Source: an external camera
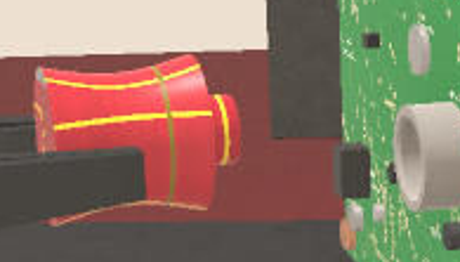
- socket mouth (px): x=408, y=158
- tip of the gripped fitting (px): x=231, y=128
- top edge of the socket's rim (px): x=405, y=118
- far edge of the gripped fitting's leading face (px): x=223, y=129
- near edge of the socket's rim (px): x=420, y=158
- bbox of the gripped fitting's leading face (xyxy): [223, 95, 240, 161]
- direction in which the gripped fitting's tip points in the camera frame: [0.98, -0.09, 0.19]
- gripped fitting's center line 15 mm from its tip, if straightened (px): x=138, y=135
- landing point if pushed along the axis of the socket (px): x=374, y=117
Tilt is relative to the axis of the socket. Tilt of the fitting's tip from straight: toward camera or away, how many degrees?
Away, 5°
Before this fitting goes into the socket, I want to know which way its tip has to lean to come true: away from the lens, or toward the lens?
Toward the lens
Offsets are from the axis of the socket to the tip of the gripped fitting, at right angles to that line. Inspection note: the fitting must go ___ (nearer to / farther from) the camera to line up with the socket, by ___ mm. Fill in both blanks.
Nearer to, 16.9 mm
